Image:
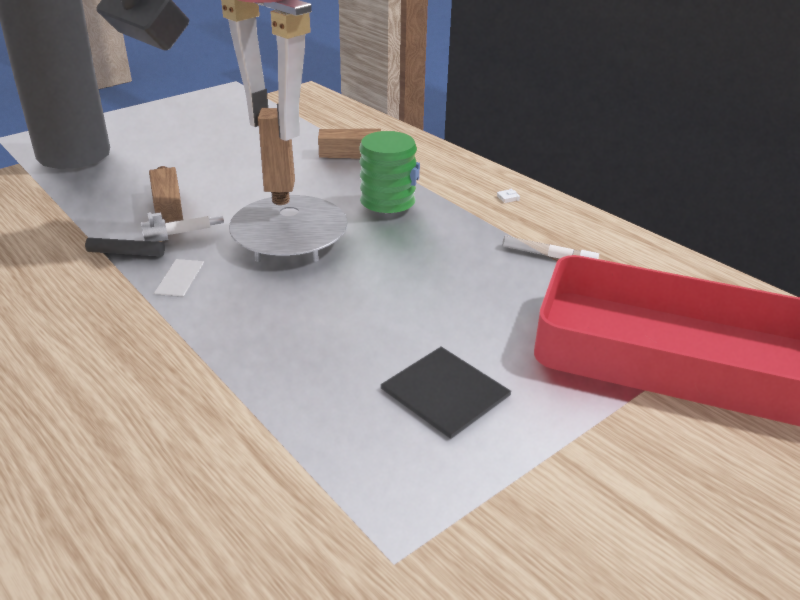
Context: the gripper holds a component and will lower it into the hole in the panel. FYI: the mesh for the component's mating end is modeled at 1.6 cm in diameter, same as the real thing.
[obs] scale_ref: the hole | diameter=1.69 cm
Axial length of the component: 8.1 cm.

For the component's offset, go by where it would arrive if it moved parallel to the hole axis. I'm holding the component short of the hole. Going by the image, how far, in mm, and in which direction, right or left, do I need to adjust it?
6 mm, right
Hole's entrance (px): x=289, y=211
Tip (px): x=280, y=201
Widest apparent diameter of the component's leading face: 17 px
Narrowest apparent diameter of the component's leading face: 8 px
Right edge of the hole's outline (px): x=298, y=210
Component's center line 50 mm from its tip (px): x=276, y=148
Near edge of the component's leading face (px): x=281, y=205
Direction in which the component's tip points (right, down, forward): [-0.02, 0.81, 0.58]
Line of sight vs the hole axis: 61°
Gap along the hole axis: 11 mm
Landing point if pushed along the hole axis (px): x=281, y=212
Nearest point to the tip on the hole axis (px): x=288, y=200
